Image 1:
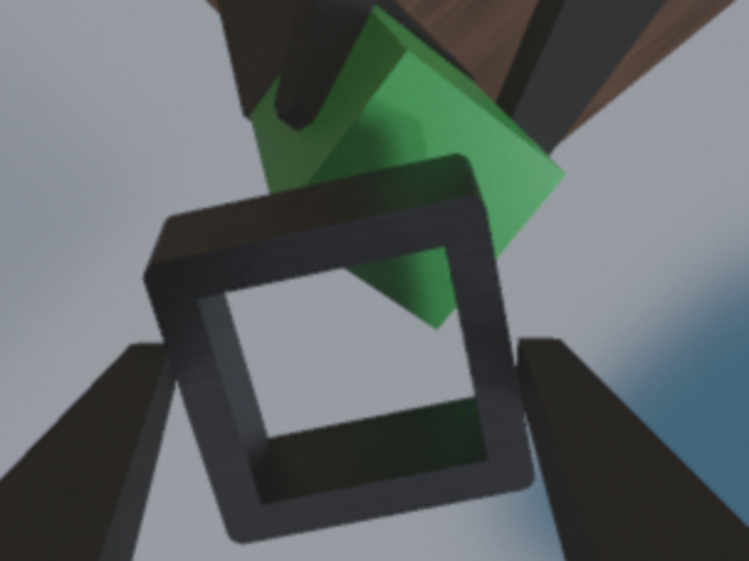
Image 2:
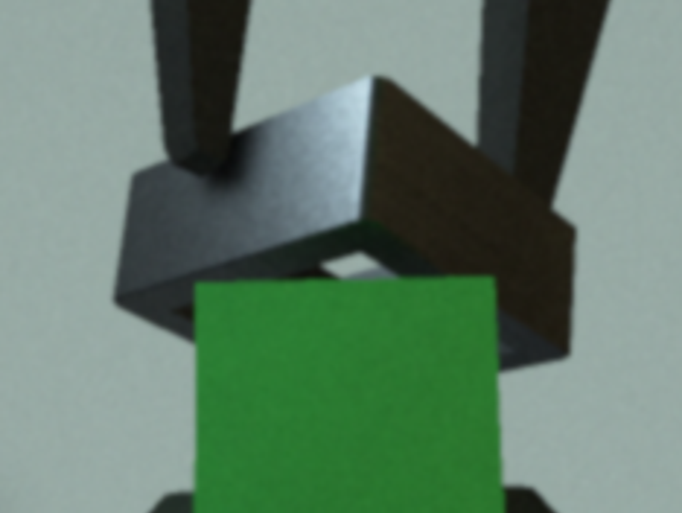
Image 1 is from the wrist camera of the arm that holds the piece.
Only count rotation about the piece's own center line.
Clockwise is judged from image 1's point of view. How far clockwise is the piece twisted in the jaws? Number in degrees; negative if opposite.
-12
